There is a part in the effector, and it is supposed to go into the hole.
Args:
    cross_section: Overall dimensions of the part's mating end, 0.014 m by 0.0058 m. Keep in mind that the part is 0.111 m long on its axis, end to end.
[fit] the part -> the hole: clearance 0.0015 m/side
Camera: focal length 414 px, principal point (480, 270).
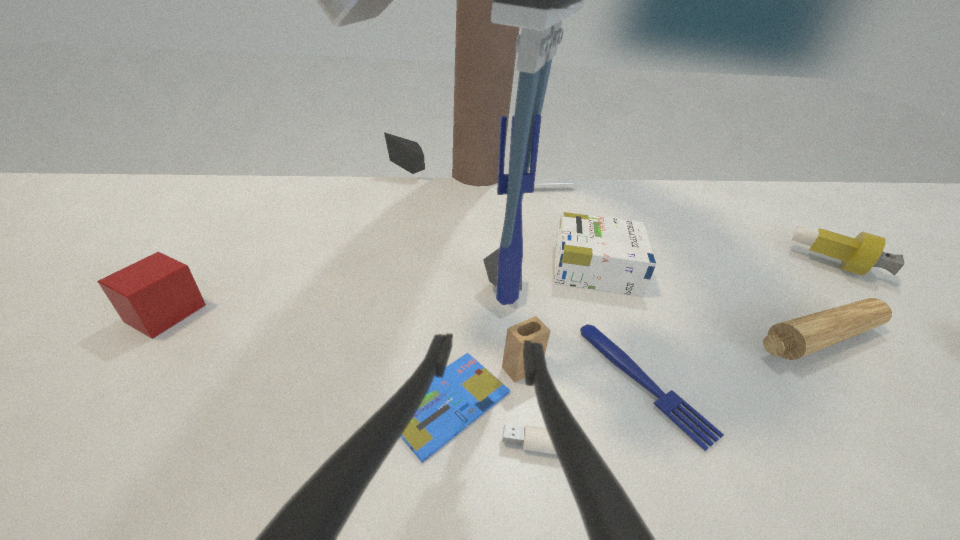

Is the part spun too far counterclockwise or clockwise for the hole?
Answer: Clockwise

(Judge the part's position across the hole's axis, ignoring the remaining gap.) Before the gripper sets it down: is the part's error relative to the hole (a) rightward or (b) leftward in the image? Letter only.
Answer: b

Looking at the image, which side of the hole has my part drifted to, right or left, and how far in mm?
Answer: Left, 16.1 mm

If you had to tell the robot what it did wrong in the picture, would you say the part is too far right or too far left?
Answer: I'd say it's too far left.

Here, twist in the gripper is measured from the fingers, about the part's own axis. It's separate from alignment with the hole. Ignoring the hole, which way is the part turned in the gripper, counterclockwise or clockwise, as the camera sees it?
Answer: It's turned counterclockwise in the gripper.

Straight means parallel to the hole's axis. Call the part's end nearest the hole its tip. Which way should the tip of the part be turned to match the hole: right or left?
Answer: Left

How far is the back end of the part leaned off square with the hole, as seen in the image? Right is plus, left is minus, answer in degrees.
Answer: -3°

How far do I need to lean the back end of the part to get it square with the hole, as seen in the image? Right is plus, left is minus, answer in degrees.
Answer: 3°
